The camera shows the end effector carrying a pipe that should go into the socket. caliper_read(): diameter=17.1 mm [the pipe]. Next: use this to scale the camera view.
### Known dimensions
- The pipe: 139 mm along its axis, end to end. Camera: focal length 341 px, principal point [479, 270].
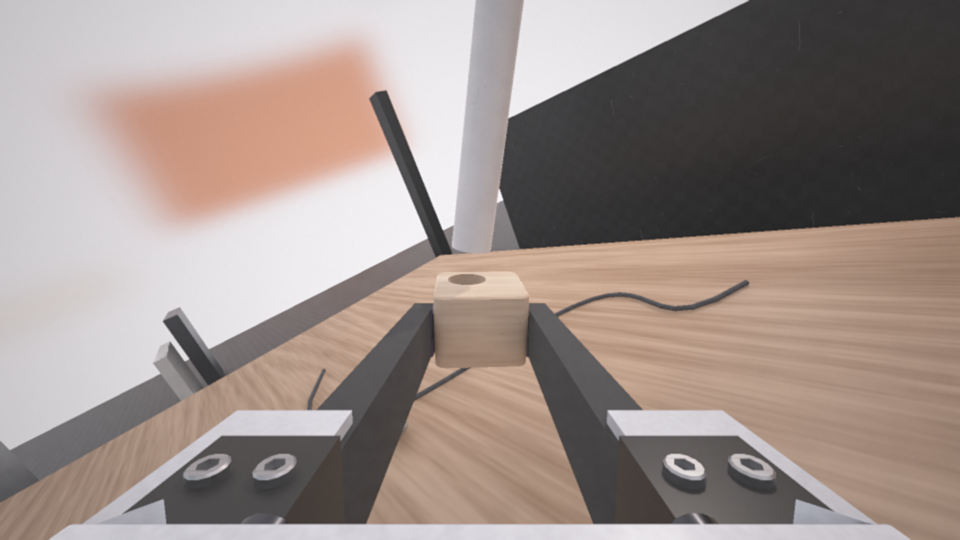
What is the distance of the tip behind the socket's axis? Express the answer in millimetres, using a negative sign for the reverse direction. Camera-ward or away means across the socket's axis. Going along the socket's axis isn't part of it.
-1
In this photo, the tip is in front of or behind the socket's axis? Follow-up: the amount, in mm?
1 mm in front
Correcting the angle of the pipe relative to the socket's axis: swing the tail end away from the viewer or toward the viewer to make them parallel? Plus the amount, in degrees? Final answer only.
3° away
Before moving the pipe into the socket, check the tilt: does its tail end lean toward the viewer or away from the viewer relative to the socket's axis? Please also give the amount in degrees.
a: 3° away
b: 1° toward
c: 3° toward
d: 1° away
c
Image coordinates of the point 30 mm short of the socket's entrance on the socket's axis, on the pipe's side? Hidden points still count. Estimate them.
[467, 211]
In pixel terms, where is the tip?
[471, 247]
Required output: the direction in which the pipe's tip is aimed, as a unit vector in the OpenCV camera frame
[-0.12, 0.94, 0.31]
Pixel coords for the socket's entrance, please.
[467, 279]
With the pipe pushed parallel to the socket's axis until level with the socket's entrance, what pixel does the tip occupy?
[471, 279]
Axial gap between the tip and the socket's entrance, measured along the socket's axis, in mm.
15 mm
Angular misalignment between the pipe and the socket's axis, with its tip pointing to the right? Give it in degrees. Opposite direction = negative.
-6
